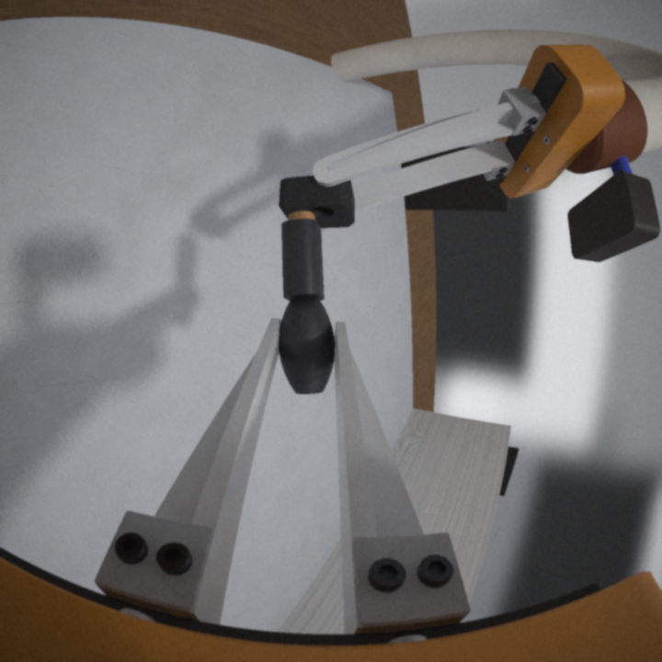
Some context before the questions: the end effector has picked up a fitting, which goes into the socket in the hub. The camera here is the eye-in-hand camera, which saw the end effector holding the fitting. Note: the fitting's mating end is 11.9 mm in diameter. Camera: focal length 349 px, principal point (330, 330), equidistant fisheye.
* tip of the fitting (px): (301, 215)
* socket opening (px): (321, 212)
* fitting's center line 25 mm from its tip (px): (303, 269)
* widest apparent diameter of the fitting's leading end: 25 px
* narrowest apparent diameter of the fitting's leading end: 9 px
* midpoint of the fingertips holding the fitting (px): (308, 330)
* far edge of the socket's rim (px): (320, 217)
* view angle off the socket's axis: 67°
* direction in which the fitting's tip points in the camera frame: [-0.05, -1.00, 0.06]
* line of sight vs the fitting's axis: 67°
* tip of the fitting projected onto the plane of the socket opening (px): (302, 196)
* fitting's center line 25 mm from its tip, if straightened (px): (299, 269)
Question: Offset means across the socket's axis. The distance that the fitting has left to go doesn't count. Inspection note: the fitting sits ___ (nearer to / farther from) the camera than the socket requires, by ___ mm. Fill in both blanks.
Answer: Nearer to, 18 mm
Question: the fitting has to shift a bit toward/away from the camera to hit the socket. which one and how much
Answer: away, 18 mm
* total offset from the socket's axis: 20 mm
